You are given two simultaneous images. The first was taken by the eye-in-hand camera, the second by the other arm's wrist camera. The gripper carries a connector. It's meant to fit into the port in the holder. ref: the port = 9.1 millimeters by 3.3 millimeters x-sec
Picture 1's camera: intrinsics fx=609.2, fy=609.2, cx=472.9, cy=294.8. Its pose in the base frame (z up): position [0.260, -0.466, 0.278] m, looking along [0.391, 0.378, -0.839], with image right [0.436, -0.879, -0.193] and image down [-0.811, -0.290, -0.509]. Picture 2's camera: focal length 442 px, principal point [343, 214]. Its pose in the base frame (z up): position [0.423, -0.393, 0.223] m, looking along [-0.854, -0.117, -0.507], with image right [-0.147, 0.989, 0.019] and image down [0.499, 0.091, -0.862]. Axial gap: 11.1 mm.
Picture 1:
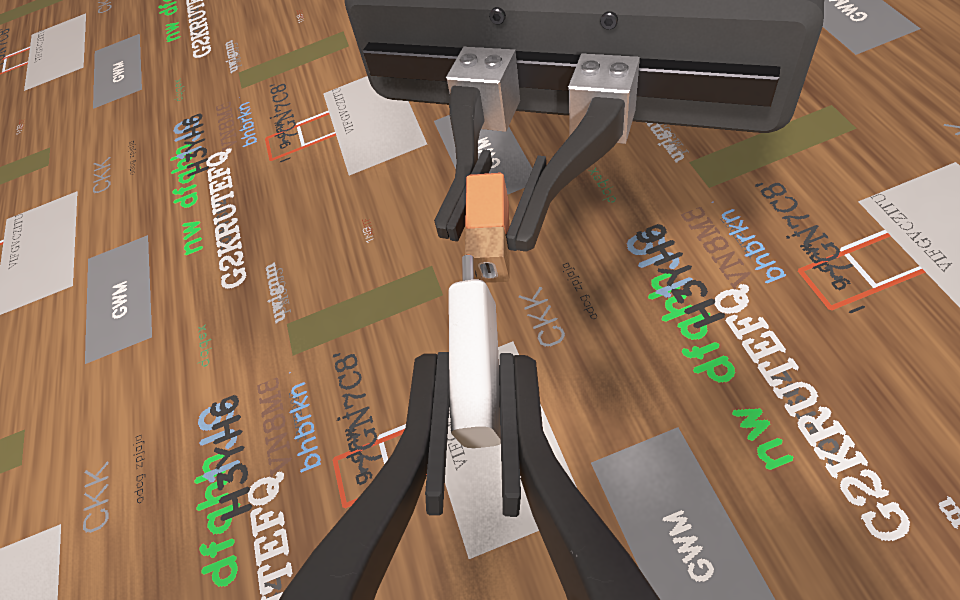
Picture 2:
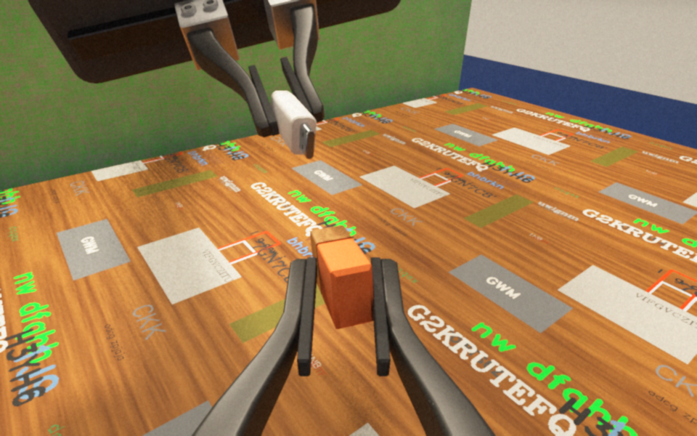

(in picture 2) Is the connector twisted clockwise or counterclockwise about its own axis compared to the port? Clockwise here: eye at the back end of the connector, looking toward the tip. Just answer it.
Counterclockwise
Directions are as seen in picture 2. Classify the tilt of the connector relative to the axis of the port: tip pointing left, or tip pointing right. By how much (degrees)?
Right, 5°
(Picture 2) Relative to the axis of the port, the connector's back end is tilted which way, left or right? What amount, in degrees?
Left, 5°
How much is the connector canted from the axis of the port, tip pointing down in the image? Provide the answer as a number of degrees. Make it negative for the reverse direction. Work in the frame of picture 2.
9
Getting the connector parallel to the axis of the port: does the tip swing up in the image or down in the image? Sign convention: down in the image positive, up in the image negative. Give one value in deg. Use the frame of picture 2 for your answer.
-9
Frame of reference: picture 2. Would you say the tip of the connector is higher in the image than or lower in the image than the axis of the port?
Higher
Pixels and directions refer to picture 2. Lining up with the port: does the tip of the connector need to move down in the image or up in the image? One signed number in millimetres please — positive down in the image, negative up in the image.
27.4
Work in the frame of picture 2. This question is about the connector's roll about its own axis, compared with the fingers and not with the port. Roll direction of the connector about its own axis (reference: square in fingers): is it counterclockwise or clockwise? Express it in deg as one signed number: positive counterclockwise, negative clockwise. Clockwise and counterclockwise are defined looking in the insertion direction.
16
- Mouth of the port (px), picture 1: [488, 270]
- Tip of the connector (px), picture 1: [471, 265]
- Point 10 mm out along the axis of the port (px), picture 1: [487, 308]
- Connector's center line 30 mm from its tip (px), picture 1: [476, 406]
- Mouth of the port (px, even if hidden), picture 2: [329, 253]
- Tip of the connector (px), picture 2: [310, 145]
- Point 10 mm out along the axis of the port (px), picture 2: [321, 238]
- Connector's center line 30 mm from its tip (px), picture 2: [285, 112]
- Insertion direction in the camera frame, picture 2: [0.26, 0.35, -0.90]
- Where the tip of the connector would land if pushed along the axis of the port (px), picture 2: [319, 154]
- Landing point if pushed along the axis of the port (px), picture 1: [472, 216]
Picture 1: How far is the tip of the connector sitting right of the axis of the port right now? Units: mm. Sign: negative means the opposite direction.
-3.7
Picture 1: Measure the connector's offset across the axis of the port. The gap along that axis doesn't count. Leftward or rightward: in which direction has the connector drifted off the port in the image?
Leftward
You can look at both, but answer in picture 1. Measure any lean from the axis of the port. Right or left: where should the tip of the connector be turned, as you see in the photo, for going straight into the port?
right
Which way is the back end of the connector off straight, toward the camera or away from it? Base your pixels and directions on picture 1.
Toward the camera, by 10°.
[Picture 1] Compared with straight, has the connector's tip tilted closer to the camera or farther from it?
Farther from the camera.
